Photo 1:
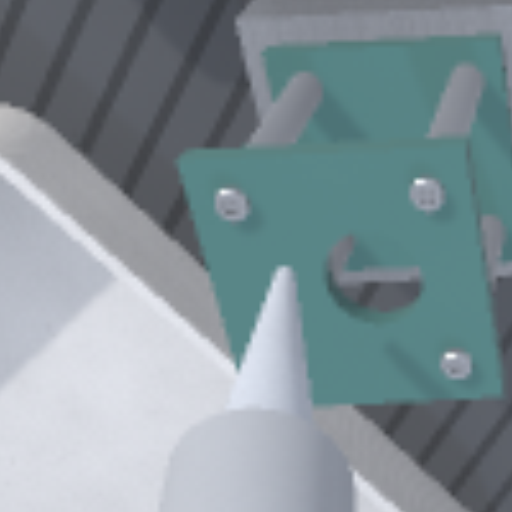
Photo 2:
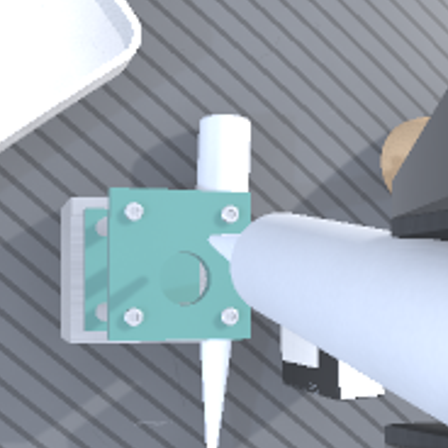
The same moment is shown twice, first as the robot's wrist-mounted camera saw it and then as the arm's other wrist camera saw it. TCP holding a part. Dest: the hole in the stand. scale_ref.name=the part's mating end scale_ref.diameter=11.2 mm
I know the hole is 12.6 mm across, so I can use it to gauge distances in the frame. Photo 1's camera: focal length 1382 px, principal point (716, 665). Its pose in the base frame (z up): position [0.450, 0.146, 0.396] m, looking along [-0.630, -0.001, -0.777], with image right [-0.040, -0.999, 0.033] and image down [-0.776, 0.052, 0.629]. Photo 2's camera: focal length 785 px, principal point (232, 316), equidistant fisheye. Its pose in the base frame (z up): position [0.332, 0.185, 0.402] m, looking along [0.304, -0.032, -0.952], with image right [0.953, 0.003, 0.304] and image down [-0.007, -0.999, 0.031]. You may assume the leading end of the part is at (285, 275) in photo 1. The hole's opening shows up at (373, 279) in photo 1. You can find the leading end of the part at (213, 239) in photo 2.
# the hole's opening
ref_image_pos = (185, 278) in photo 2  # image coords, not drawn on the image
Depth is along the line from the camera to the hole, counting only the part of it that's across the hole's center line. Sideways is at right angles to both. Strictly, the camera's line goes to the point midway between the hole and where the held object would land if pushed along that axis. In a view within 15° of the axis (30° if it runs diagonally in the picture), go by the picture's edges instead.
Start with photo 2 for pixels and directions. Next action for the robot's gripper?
Tilt the part's tail end 8 degrees up in the image and 4 degrees away from the camera, pivoting on its tip. Move the part 8 mm down in the image and 6 mm toward the camera. Then slide it straight in.
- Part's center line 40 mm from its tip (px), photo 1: (266, 445)
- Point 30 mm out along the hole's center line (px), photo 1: (331, 388)
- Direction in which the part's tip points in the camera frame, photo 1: [-0.18, -0.64, 0.74]
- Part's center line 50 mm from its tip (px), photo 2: (284, 266)
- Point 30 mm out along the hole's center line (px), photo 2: (222, 276)
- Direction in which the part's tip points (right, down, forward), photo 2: [-0.26, -0.18, 0.95]
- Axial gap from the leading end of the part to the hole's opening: 8 mm
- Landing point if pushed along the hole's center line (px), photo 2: (203, 241)
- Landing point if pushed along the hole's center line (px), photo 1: (298, 249)
